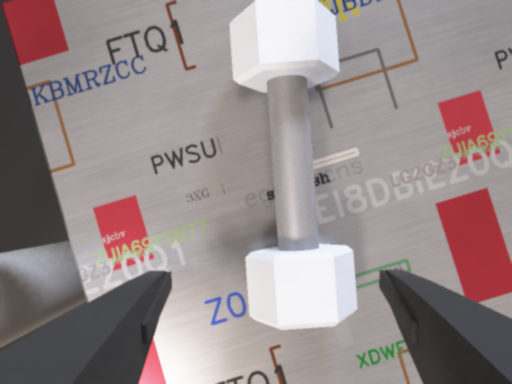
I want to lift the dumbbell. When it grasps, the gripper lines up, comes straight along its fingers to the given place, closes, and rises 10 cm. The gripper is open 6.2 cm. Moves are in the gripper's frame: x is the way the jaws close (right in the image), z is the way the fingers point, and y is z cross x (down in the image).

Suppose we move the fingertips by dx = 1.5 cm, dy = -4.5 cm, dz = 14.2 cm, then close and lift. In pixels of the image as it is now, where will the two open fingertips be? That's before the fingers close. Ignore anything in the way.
[239, 105] and [347, 104]

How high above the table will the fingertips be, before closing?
3.5 cm

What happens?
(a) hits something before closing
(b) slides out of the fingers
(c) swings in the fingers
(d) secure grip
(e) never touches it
b

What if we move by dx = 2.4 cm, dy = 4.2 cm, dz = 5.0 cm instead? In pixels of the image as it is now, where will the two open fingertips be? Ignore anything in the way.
[254, 322] and [400, 321]
